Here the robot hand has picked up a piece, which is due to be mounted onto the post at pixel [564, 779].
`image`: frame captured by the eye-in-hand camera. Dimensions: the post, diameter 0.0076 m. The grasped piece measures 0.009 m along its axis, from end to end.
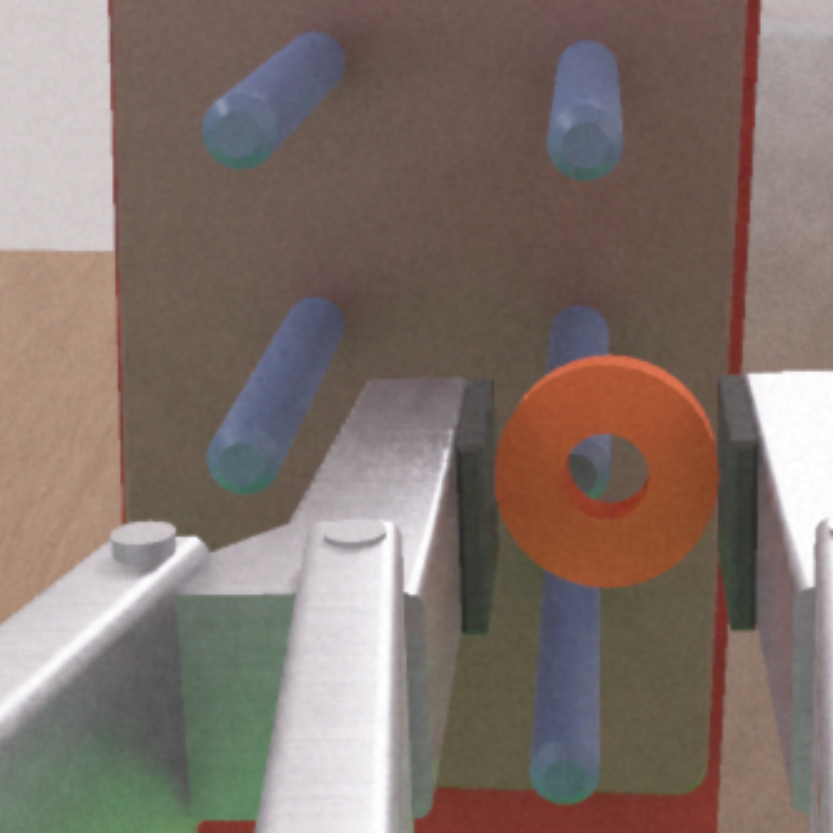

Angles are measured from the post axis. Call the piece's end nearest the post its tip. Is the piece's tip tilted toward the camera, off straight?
No.

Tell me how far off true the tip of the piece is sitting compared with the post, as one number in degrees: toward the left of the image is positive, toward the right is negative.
-3°

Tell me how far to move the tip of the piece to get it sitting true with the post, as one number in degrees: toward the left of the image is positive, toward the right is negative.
3°

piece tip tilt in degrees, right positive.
3

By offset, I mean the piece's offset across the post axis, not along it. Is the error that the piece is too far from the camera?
No

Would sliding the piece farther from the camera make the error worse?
No

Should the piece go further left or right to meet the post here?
left
